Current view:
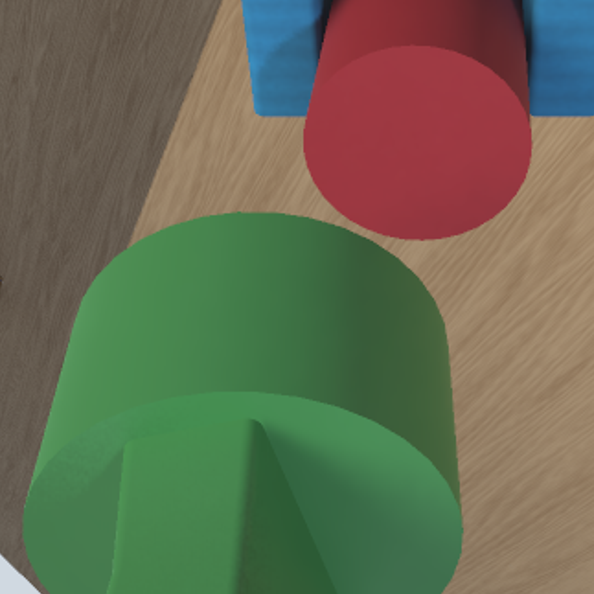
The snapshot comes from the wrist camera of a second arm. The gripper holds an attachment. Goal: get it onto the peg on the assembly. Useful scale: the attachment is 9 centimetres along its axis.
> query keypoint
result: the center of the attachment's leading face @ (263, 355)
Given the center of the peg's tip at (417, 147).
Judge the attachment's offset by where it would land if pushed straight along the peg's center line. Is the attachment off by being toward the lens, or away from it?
Away from the lens, 8 mm.

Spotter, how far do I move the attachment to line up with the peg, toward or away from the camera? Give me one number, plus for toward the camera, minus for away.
+8 mm

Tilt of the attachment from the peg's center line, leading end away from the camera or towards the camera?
Towards

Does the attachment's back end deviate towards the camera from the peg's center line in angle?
No

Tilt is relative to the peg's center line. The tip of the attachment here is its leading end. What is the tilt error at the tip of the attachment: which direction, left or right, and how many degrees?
Left, 5°

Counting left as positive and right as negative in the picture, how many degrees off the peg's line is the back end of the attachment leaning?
-5°

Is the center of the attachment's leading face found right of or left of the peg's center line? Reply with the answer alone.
Left

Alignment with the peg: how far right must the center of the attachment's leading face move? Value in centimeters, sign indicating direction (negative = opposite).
1.0
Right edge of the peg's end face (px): (529, 164)
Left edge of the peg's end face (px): (303, 130)
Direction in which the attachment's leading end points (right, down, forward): [-0.04, -0.59, 0.81]
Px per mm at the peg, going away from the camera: 10.1
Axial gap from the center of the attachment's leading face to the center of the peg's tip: 2.0 cm
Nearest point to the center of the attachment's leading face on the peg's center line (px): (405, 294)
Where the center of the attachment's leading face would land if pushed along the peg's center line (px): (295, 204)
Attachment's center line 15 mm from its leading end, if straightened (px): (229, 512)
